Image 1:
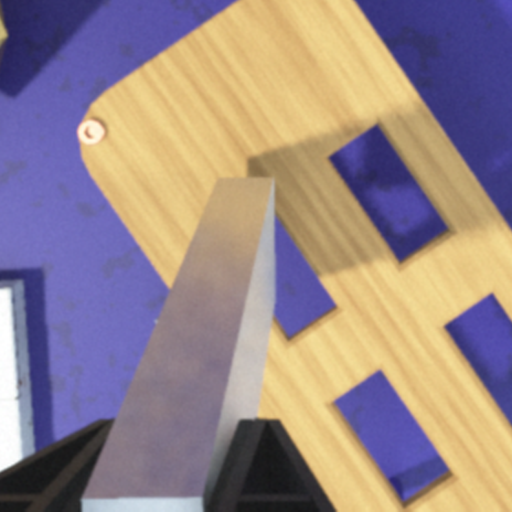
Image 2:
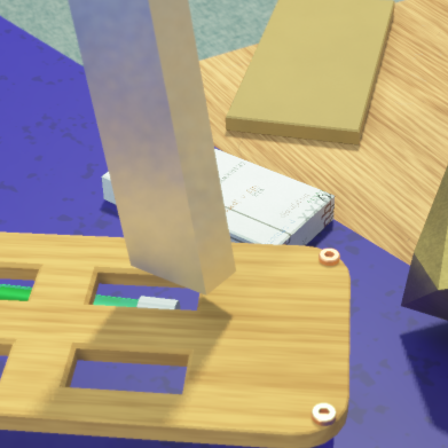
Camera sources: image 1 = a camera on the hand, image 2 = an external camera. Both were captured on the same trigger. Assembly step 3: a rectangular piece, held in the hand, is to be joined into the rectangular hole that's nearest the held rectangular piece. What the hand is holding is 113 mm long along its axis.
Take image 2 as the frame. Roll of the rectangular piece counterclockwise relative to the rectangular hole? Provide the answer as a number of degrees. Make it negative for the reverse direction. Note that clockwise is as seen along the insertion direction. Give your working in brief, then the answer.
Across its tip, its midline runs from x=167, y=280 to x=197, y=256
Matched to the rectangular hole, that would run from x=179, y=281 to x=185, y=255
So it's rolled about 34° clockwise
Final answer: -34
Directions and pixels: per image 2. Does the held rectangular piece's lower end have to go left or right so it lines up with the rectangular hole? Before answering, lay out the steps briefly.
Tip at x=182, y=268, rectangular hole at x=145, y=287
Gap along the axis ≈ 7.2 mm
Pushed straight in, it lands at x=183, y=290
Its miss has a component of 37.7 px right
Scale that way ≈ 3.98 px/mm
Offset = 37.7 / 3.98 = 9.5 mm
Final answer: left
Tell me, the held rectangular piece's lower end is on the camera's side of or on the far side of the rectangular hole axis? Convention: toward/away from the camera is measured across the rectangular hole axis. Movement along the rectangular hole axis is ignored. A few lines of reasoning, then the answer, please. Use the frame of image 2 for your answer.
Image 2: tip at x=182, y=268, rectangular hole at x=145, y=287
Image 1: tip at x=246, y=239, rectangular hole at x=276, y=272
Let g be the gap along the axis, d the offset away from image 2's camera, and s the offset to the right in image 2
s ≈ 9.5 mm
In image 2 it looks 4.1 mm out along the axis: 0.76 g + 0.65 d - 0.01 s = 4.1
In image 1 it looks -4.0 mm out along the axis: 0.21 g + 0.89 d - 0.4 s = -4.0
Solving: g = 7.2 mm, d = -1.9 mm
Final answer: camera's side
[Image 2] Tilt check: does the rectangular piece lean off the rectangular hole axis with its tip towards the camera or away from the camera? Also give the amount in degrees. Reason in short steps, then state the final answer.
Tip at x=182, y=268
50 mm back along its center line: x=144, y=86
If it were straight, that would be at x=173, y=93
The difference has a component of 11.0 px away from the camera
At about 2.31 px/mm, that's 11.0 / 2.31 = 4.8 mm
Its back end leans asin(4.8 / 50) = 6° that way, so its tip points towards the camera
Final answer: 6° towards
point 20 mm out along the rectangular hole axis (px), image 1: x=267, y=293
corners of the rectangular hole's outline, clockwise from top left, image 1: x=213, y=235, x=264, y=200, x=338, y=308, x=287, y=343
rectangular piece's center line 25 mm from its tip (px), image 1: x=234, y=284
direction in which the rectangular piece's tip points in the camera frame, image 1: [-0.03, -0.17, 0.99]
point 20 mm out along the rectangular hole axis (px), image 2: x=140, y=225
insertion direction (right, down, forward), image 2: [0.04, 0.80, 0.60]
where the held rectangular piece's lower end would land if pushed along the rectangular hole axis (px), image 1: x=250, y=233
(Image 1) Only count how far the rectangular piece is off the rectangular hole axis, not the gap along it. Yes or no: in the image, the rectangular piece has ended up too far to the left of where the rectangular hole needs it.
Yes
